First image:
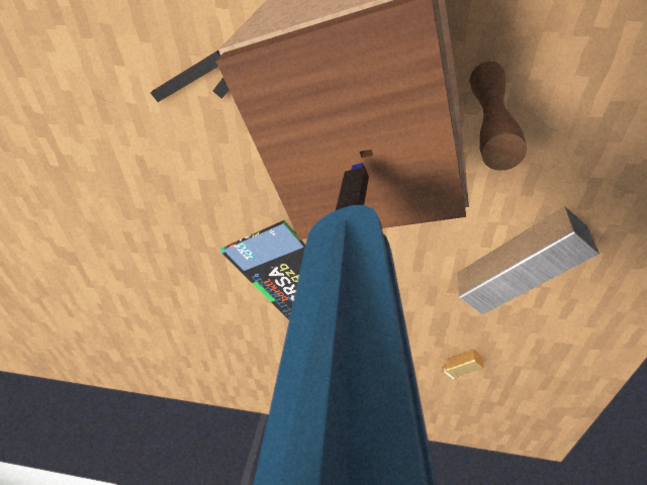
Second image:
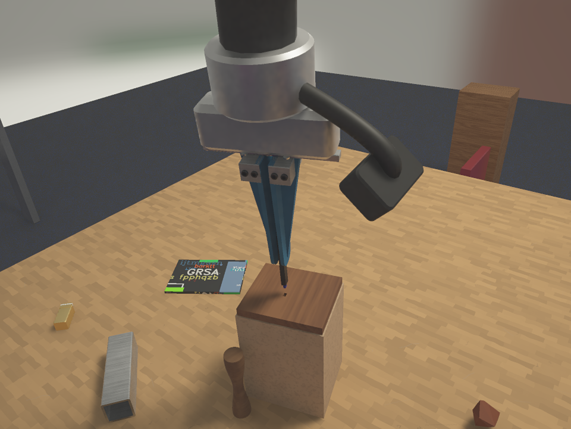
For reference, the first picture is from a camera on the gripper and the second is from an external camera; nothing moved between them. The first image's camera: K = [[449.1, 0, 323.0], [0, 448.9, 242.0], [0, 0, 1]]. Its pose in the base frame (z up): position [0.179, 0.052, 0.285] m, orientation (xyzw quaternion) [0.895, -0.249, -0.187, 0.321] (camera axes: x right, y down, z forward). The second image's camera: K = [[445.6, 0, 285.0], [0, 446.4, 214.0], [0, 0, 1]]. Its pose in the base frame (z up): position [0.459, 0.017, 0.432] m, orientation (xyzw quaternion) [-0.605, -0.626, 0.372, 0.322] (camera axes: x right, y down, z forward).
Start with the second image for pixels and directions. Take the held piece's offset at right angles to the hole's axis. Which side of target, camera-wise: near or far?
Far.
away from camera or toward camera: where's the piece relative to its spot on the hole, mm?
away from camera, 2.1 mm
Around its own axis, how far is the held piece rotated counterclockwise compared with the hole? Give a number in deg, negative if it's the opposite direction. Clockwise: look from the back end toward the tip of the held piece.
4
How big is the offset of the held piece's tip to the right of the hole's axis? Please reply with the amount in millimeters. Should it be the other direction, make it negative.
0.8
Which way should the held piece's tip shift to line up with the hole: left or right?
left
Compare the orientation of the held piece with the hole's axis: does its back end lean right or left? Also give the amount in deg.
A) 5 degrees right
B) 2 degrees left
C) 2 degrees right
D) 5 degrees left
B
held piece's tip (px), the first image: (358, 166)
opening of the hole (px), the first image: (366, 153)
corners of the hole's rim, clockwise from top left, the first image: (359, 151), (371, 149), (373, 155), (361, 158)
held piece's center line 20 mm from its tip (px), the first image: (351, 199)
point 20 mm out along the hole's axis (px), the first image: (360, 182)
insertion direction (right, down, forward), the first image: [0.17, -0.67, 0.72]
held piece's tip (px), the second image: (285, 286)
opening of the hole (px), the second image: (284, 294)
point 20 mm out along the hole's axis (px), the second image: (283, 279)
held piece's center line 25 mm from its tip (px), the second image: (283, 266)
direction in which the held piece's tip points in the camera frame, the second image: [0.08, 0.86, 0.50]
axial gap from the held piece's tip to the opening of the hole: 8.3 mm
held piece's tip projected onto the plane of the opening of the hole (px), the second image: (285, 293)
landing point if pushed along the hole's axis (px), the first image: (360, 154)
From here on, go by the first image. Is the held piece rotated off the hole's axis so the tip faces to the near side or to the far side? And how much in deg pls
near side, 2 degrees
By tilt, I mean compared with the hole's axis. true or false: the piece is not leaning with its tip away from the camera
true
